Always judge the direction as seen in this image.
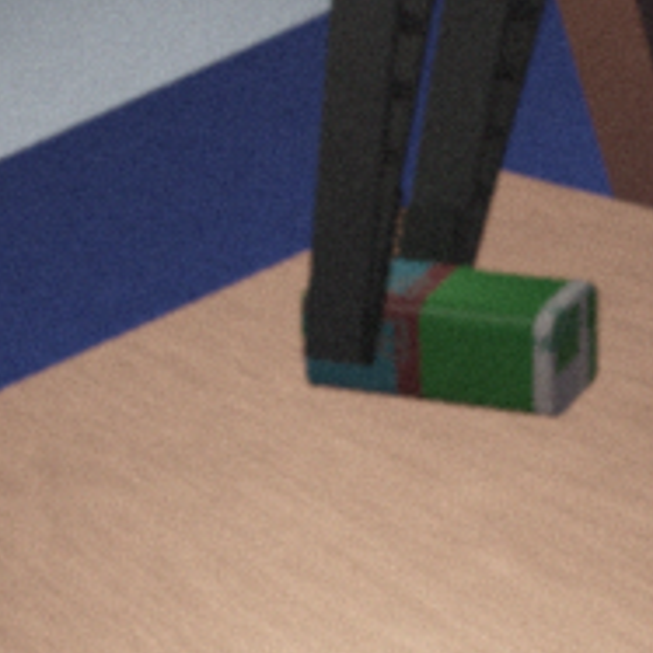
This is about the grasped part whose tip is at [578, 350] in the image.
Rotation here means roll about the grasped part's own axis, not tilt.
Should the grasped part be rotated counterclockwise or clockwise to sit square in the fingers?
clockwise
